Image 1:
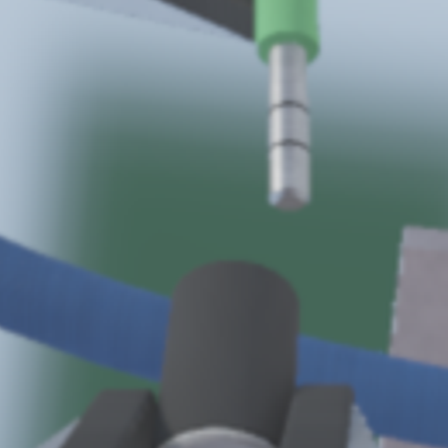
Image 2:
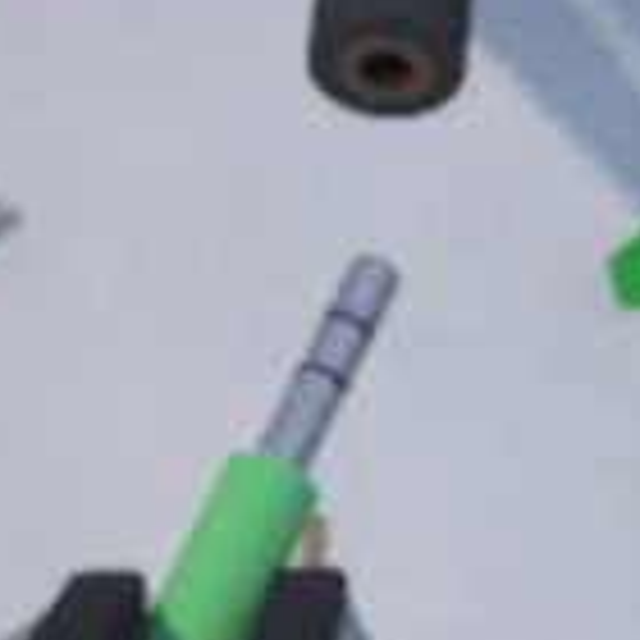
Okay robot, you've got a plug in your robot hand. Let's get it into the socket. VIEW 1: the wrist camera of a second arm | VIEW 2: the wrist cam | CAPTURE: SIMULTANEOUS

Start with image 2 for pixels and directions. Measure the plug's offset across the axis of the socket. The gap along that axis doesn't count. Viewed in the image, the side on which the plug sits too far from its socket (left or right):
Right
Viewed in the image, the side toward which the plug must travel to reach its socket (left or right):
Left
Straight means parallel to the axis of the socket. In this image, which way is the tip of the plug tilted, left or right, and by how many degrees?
Right, 18 degrees
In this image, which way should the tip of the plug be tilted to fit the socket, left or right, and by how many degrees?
Left, 18 degrees
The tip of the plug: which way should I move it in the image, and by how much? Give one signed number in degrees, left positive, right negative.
18°
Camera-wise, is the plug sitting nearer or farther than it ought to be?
farther
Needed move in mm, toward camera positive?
7.0 mm
